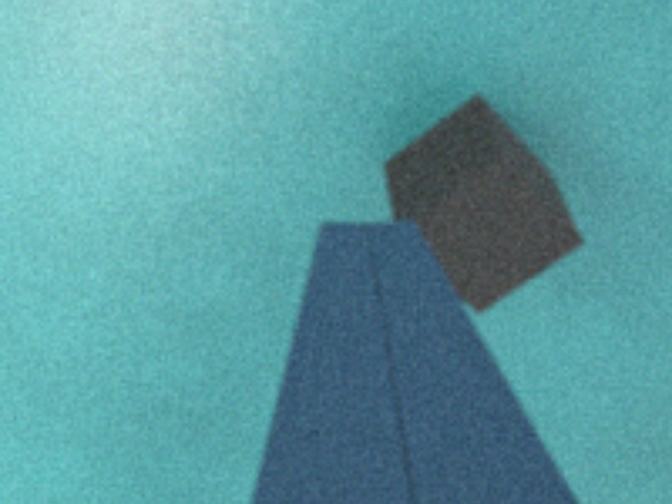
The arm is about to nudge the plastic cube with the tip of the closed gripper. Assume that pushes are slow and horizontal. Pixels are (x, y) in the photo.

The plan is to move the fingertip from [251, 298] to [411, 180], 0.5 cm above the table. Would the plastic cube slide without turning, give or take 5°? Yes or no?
No
